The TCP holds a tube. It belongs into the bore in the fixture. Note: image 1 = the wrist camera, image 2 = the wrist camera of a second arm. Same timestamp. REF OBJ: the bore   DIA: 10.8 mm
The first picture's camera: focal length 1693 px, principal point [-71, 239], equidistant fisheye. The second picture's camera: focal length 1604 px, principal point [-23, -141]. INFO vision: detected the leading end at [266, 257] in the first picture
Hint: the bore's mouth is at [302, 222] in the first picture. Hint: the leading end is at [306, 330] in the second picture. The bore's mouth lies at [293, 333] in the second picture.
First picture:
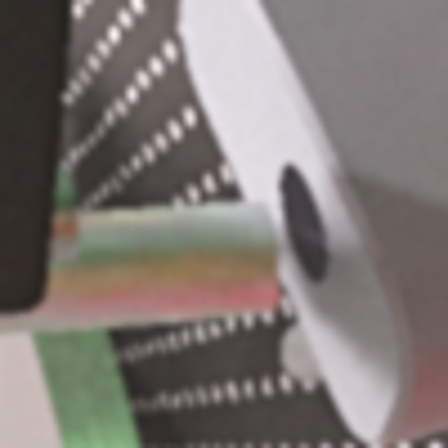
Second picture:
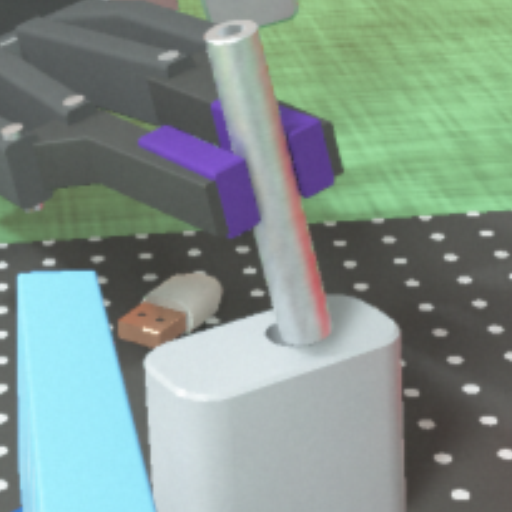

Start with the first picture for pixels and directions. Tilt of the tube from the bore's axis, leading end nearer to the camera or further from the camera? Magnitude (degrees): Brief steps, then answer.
If it were straight, the tube would be seen about 73° from end-on
It's seen about 76° from end-on
Its back end leans 76 - 73 = 3° further from the camera, so its leading end points nearer to the camera
Answer: nearer, 3 degrees

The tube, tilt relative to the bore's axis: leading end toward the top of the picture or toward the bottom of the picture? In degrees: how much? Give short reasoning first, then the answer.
Leading end at [266, 257]
10 mm back along its center line: [155, 265]
If it were straight, that would be at [160, 286]
The difference has a component of 21.4 px toward the top of the picture
At about 11.51 px/mm, that's 21.4 / 11.51 = 1.9 mm
Its back end leans asin(1.9 / 10) = 11° that way, so its leading end points toward the bottom of the picture
Answer: down, 11 degrees

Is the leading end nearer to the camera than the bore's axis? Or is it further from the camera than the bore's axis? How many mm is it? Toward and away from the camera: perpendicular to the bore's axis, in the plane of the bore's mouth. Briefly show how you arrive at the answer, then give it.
The first picture: leading end at [266, 257], bore at [302, 222]
The second picture: leading end at [306, 330], bore at [293, 333]
Let g be the gap along the axis, d the offset away from the first picture's camera, and s the offset downward in the first picture
s ≈ 2.1 mm
In the first picture it looks 3.9 mm out along the axis: 0.95 g + 0.31 d = 3.9
In the second picture it looks 0.6 mm out along the axis: 0.89 g - 0.46 d + 0.05 s = 0.6
Solving: g = 2.7 mm, d = 4.2 mm
Answer: further, 4.2 mm

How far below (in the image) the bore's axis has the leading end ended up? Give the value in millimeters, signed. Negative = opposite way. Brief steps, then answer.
Leading end at [266, 257], bore at [302, 222]
Gap along the axis ≈ 2.7 mm
Pushed straight in, it lands at [295, 249]
Its miss has a component of 23.5 px toward the bottom of the picture
Scale that way ≈ 11.48 px/mm
Offset = 23.5 / 11.48 = 2.0 mm
Answer: 2.0
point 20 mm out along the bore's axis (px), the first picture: [82, 282]
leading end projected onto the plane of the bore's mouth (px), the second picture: [307, 343]
